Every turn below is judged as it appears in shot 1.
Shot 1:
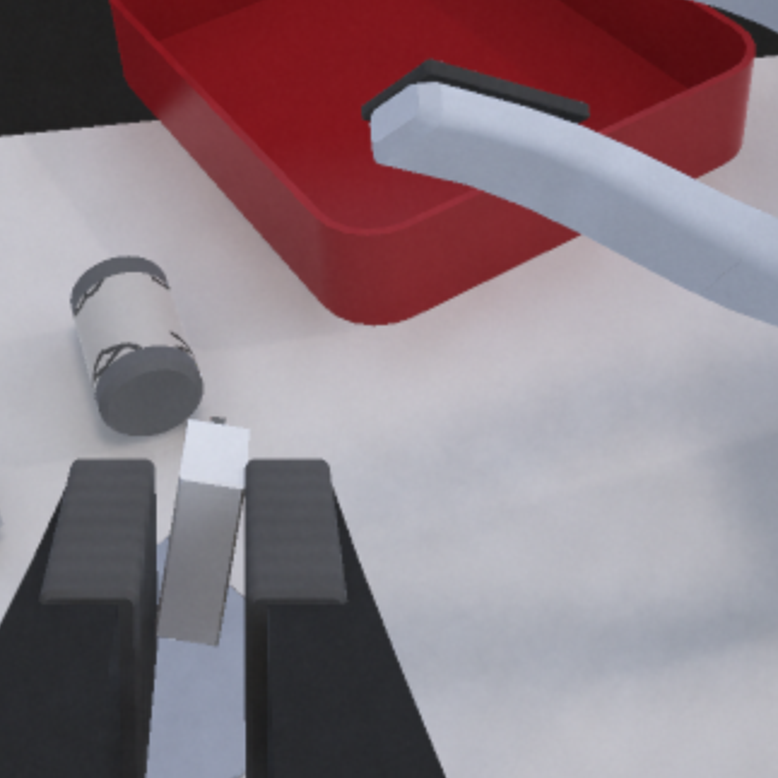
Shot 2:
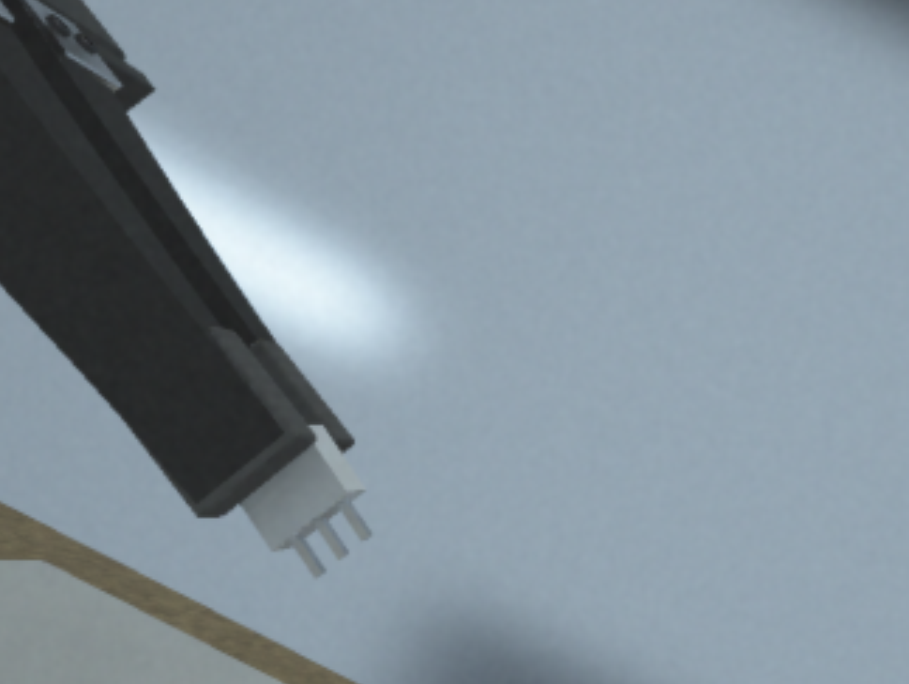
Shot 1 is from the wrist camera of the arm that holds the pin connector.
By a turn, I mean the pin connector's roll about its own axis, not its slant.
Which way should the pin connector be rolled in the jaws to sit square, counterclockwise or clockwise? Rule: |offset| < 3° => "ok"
Counterclockwise

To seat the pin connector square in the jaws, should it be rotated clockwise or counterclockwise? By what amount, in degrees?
Counterclockwise, 9°
